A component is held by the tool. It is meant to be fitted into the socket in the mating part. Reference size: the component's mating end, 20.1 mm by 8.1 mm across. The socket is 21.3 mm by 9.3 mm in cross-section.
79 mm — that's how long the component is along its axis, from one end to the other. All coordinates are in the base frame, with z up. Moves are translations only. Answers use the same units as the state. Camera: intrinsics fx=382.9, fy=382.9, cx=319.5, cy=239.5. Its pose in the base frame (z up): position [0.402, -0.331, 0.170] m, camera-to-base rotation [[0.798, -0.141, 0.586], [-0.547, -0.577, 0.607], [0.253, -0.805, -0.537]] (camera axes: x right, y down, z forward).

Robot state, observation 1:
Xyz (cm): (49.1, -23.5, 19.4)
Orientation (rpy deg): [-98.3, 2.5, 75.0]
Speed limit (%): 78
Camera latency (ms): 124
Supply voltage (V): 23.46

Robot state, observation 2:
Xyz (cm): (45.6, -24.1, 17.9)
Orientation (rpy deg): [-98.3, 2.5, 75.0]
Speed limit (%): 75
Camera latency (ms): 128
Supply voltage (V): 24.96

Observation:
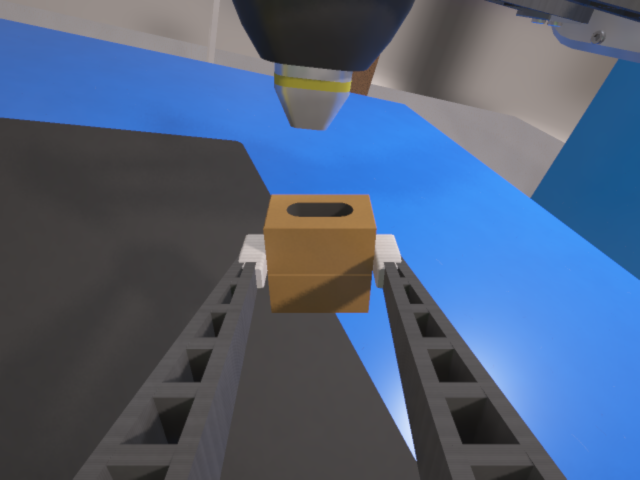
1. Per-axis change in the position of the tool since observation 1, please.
(-3.5, -0.6, -1.5)
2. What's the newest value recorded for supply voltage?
24.96 V
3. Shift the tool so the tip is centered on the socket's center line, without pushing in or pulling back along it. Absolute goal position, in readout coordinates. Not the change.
(45.8, -24.3, 18.0)
